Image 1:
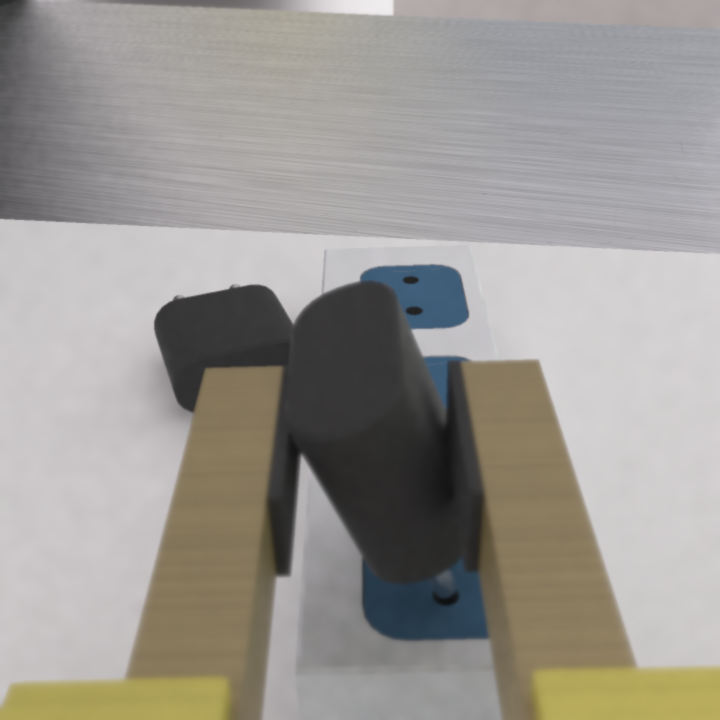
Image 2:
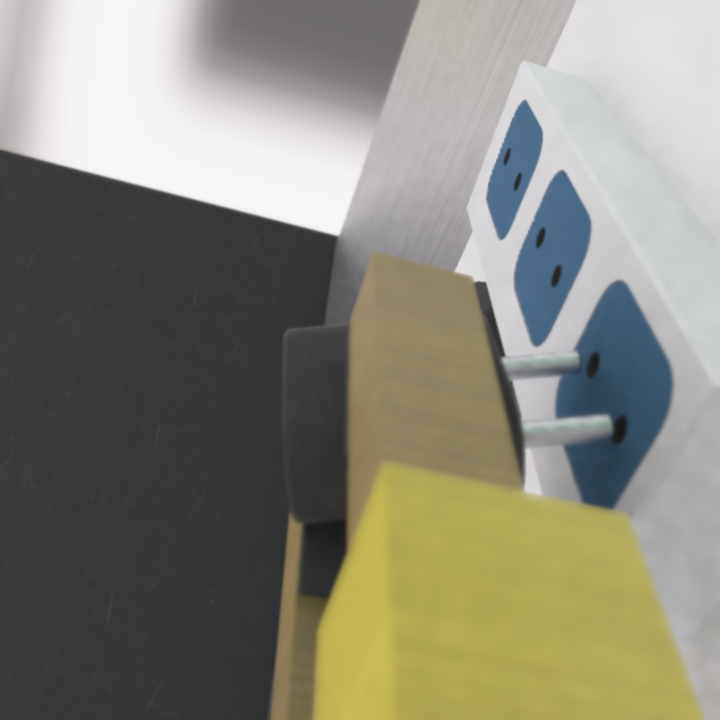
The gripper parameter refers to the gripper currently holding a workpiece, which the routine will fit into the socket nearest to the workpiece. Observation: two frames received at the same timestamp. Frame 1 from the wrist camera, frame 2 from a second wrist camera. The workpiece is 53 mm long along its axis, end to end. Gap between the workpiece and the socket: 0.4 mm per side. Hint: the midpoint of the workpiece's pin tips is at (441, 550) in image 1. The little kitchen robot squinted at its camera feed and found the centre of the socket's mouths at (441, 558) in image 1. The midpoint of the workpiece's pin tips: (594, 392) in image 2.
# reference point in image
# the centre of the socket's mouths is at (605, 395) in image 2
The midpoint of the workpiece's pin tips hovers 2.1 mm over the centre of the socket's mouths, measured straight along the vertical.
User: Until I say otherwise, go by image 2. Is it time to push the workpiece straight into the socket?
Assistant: No. Tilt the workpiece's tail end 18° up in the image and 7° closer to the camera, pivoting on its tip. Then slide it straight in.
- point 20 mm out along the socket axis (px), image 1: (444, 482)
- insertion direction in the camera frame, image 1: [0.03, 0.83, 0.56]
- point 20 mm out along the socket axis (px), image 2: (497, 370)
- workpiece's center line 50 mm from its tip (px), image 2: (306, 419)
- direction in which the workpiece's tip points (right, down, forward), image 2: [1.00, -0.09, 0.02]
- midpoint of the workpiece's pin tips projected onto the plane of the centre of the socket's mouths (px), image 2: (605, 395)
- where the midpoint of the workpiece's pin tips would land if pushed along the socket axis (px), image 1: (441, 557)
